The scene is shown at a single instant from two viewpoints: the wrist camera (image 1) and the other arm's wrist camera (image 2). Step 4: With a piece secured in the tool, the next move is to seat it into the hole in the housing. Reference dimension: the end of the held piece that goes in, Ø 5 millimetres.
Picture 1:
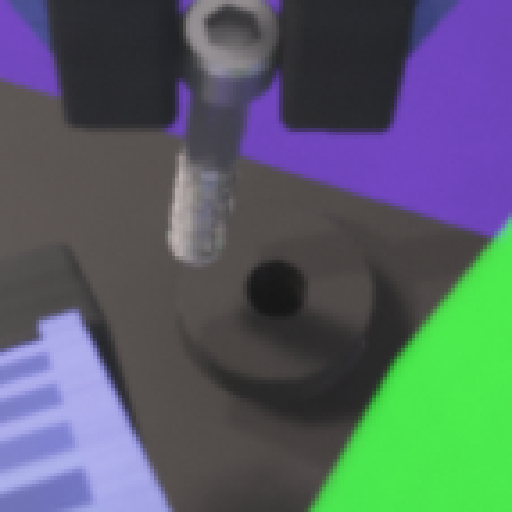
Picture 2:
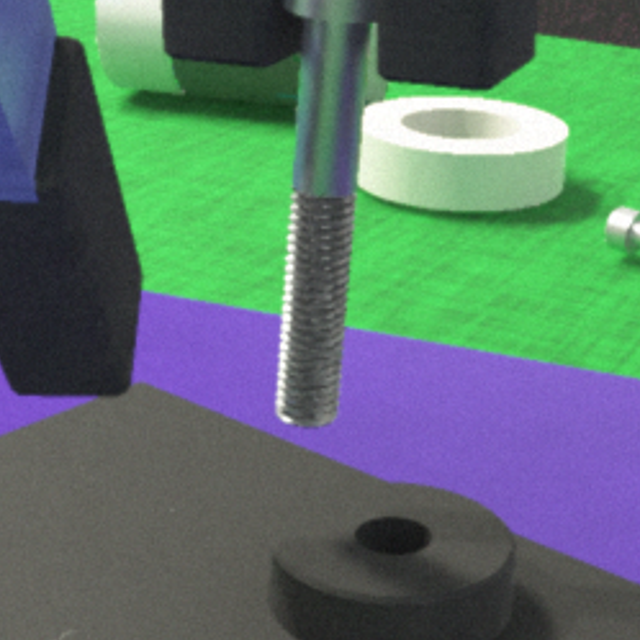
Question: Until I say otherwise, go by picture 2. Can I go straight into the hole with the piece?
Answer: Not yet. Swing the piece's tail end 3 deg left, pivoting on its bottom. Move the piece 7 mm right and 4 mm toward the camera. Then push it straight in.
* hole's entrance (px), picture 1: [276, 288]
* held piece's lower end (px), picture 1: [196, 242]
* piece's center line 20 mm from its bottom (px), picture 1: [214, 137]
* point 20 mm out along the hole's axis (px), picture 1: [291, 197]
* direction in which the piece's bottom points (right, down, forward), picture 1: [-0.10, 0.48, 0.87]
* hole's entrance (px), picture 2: [393, 535]
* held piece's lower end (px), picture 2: [306, 415]
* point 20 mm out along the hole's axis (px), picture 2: [404, 298]
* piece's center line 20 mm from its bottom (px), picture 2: [326, 170]
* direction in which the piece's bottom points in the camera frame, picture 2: [-0.11, 0.90, 0.43]
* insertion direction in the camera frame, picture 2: [-0.05, 0.91, 0.42]
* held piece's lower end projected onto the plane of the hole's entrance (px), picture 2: [304, 510]
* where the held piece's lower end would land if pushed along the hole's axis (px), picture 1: [194, 278]
